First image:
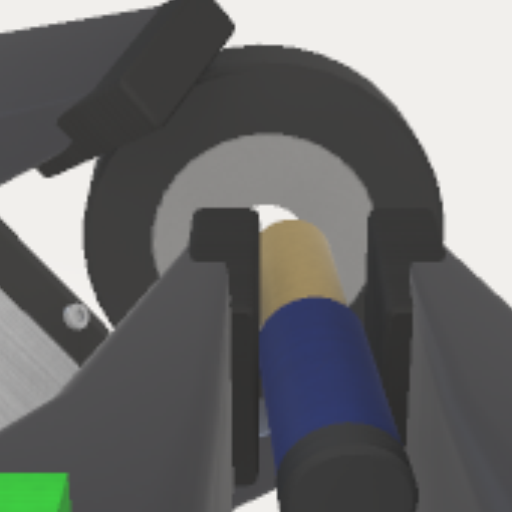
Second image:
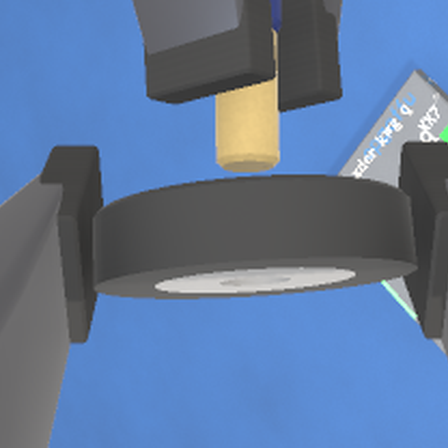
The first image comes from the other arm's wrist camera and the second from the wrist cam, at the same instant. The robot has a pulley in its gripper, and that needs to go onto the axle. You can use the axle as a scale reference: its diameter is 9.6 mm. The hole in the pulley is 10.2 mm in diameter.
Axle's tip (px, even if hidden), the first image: (289, 253)
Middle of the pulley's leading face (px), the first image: (265, 243)
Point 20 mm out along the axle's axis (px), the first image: (274, 190)
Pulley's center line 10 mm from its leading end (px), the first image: (260, 214)
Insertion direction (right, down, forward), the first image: [0.09, 0.43, -0.90]
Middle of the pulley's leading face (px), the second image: (250, 210)
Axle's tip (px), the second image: (248, 166)
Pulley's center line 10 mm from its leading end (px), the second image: (254, 279)
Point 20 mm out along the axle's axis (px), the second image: (250, 300)
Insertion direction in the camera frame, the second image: [-0.01, -0.98, 0.21]
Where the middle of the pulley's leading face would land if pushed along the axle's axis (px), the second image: (249, 162)
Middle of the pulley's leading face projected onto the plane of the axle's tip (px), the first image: (270, 268)

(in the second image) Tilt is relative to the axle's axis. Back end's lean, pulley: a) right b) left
a

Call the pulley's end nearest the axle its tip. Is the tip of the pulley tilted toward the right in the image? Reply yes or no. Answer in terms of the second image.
no

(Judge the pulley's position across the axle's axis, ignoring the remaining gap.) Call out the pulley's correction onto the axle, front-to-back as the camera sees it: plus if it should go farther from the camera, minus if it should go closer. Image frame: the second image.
+2.9 mm

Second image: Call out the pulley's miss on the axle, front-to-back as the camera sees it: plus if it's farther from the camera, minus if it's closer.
-2.9 mm

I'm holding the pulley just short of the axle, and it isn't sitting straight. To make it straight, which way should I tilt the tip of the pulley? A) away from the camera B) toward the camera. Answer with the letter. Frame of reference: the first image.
A

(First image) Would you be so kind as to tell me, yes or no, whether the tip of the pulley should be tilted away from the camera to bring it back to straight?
Yes
